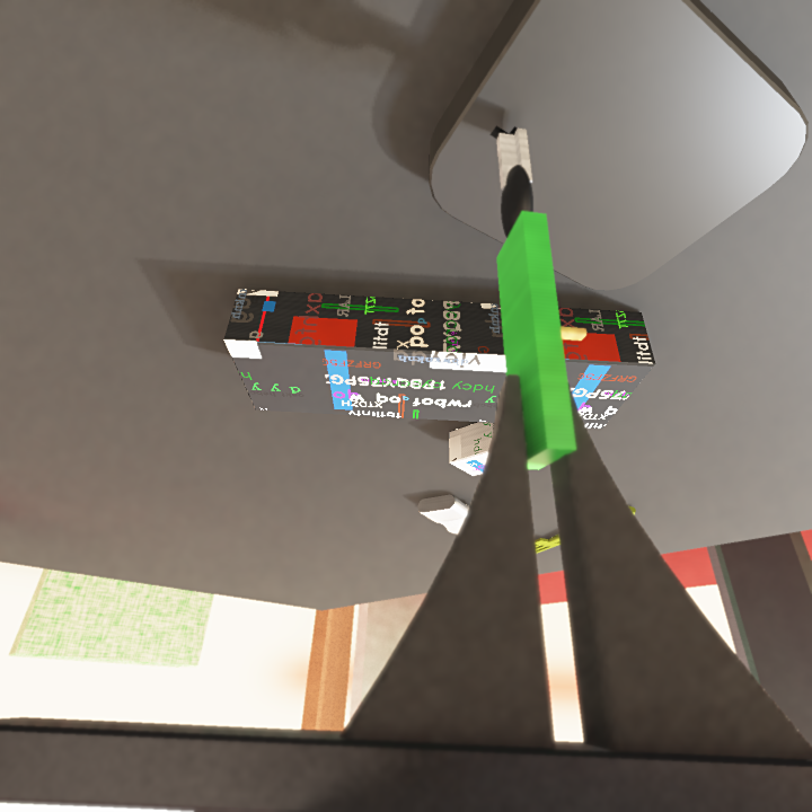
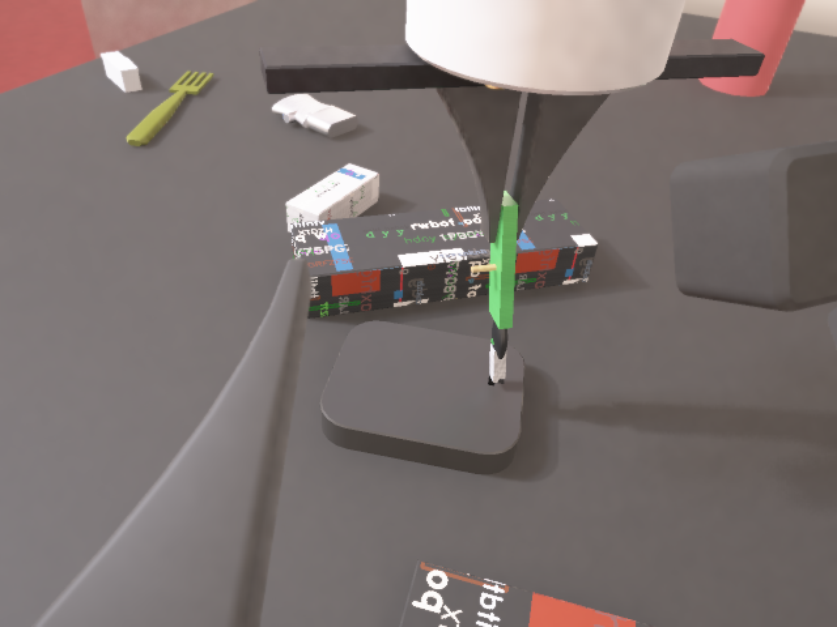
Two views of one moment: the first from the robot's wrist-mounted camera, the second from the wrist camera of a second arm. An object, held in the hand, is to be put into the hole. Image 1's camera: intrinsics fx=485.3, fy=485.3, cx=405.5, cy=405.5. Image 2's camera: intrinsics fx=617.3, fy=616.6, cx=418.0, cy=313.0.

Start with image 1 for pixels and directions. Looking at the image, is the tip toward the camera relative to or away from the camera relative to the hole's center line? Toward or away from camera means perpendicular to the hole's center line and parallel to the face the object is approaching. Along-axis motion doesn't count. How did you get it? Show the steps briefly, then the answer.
Image 1: tip at (509, 137), hole at (504, 137)
Image 2: tip at (498, 378), hole at (496, 380)
Let g be the gap along the axis, d the offset away from image 1's camera, and s the offset to the right in image 1
s ≈ 1.0 mm
In image 1 it looks 0.3 mm out along the axis: 0.51 g + 0.86 d - 0.01 s = 0.3
In image 2 it looks 0.4 mm across the axis (right is positive): -0.76 d - 0.66 s = 0.4
Solving: g = 3.0 mm, d = -1.4 mm
So: toward
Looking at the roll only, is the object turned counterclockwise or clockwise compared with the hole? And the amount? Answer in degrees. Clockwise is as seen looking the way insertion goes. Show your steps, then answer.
Across its tip, its midline runs from (497, 136) to (521, 139)
Matched to the hole, that would run from (500, 132) to (519, 142)
So it's rolled about 20° counterclockwise
So: 20 degrees counterclockwise
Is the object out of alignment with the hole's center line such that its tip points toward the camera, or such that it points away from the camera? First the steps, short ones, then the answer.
Tip at (509, 137)
50 mm back along its center line: (534, 375)
If it were straight, that would be at (534, 343)
The difference has a component of 37.5 px away from the camera
At about 3.91 px/mm, that's 37.5 / 3.91 = 9.6 mm
Its back end leans asin(9.6 / 50) = 11° that way, so its tip points toward the camera
So: toward
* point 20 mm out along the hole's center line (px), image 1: (511, 201)
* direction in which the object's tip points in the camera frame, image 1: [0.00, -0.94, 0.34]
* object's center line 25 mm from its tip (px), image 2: (500, 314)
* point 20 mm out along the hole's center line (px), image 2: (505, 337)
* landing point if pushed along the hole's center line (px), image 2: (496, 384)
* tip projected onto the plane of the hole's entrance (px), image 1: (508, 128)
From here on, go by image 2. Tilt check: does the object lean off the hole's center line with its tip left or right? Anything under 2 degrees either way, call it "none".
right
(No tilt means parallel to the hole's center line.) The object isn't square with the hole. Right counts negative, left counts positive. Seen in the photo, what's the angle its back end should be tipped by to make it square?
-8°
